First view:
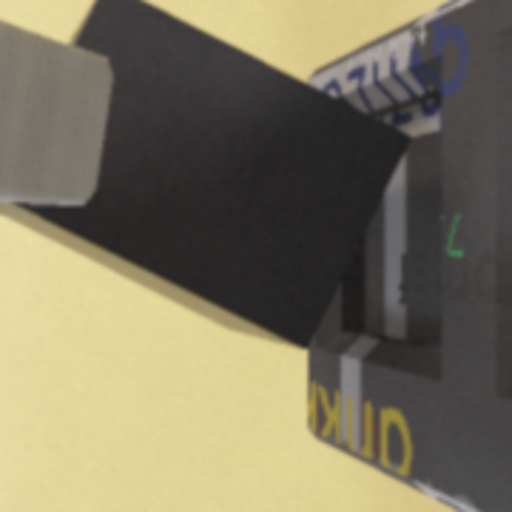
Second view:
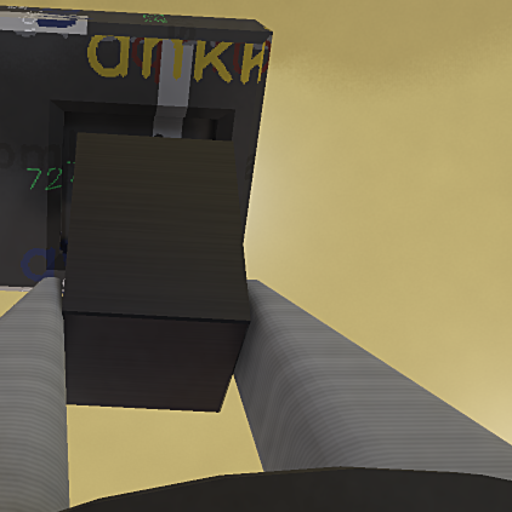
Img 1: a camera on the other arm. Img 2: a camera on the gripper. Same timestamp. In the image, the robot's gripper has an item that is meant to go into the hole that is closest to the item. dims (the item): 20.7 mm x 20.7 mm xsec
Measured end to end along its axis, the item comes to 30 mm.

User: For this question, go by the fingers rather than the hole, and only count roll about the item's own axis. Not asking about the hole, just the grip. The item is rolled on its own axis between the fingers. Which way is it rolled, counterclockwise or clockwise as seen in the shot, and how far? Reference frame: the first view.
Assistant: Counterclockwise, 2°

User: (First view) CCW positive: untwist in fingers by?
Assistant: -2°

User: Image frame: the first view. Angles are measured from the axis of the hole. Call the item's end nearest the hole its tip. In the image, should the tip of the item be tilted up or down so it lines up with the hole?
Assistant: up

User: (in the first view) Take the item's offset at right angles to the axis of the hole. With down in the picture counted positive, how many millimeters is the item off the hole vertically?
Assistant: 2.1 mm

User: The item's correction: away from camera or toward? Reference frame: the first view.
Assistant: Toward the camera.

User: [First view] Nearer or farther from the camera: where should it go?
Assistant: nearer

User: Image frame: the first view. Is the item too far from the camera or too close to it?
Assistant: Too far from the camera, by 1.4 mm.
